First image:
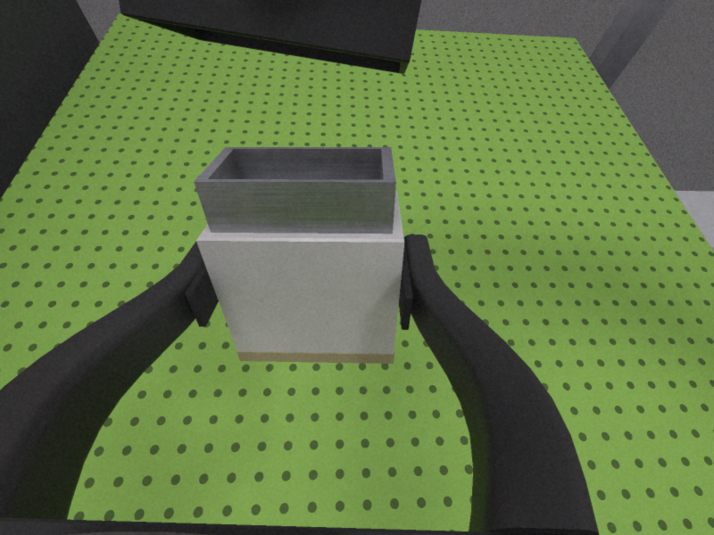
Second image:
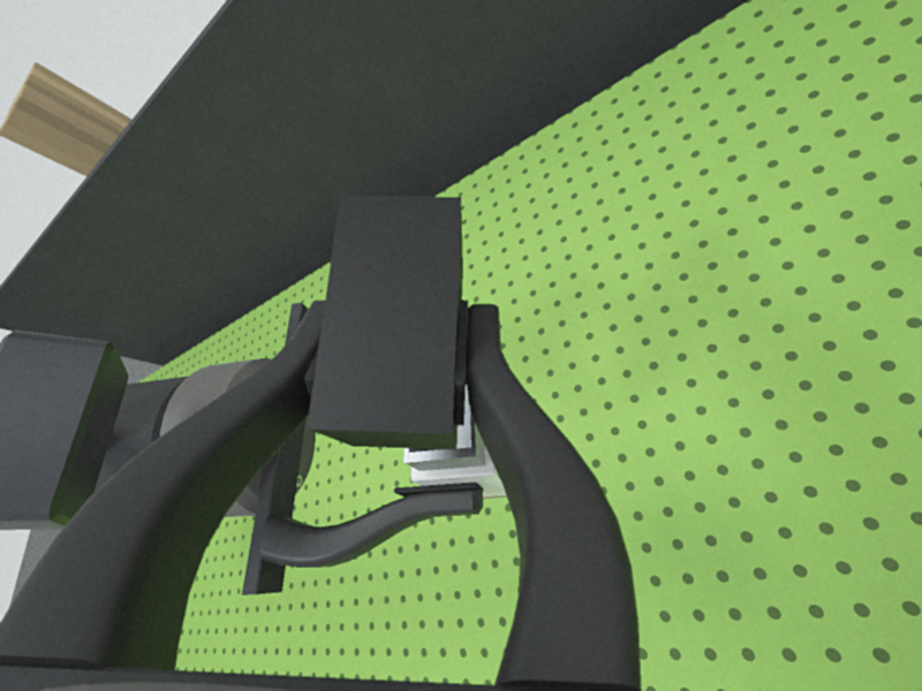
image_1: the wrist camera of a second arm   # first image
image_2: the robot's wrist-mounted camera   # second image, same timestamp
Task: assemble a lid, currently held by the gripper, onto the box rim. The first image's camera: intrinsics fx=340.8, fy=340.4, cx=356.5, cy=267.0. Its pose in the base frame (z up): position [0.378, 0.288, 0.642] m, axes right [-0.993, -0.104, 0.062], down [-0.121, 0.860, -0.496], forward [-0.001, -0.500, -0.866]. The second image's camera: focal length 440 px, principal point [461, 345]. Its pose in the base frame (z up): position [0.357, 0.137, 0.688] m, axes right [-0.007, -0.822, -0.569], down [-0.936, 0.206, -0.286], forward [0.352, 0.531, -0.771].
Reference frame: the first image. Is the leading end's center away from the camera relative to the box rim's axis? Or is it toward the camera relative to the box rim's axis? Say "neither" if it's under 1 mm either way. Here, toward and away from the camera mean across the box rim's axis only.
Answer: neither
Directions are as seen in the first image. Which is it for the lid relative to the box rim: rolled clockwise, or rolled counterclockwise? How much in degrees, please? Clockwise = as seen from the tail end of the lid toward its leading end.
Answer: Clockwise, 4.7°
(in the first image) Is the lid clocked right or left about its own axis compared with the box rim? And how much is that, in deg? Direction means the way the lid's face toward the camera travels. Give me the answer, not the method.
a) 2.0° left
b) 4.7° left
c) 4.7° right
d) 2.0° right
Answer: b
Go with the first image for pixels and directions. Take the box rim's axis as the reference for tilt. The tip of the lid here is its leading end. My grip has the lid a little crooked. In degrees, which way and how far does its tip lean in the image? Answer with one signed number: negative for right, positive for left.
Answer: 11.1°
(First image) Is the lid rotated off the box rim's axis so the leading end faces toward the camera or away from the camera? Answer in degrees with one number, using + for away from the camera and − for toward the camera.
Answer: -10.8
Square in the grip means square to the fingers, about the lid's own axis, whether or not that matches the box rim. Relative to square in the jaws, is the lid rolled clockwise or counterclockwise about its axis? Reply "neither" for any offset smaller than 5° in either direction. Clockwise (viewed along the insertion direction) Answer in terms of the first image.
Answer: neither
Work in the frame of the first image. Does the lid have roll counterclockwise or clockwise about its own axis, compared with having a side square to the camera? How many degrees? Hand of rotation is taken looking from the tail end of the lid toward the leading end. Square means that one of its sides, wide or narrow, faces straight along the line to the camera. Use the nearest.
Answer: Clockwise, 16.2°
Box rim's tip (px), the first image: [301, 162]
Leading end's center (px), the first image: [285, 49]
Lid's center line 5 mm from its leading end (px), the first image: [287, 20]
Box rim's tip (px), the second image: [438, 386]
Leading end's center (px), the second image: [411, 353]
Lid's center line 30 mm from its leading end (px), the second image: [394, 311]
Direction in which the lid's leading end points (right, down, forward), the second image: [0.02, 0.31, 0.95]
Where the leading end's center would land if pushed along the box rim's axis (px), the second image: [437, 385]
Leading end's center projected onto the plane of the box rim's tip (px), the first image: [299, 163]
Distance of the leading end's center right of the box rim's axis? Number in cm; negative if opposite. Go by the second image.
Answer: 0.0
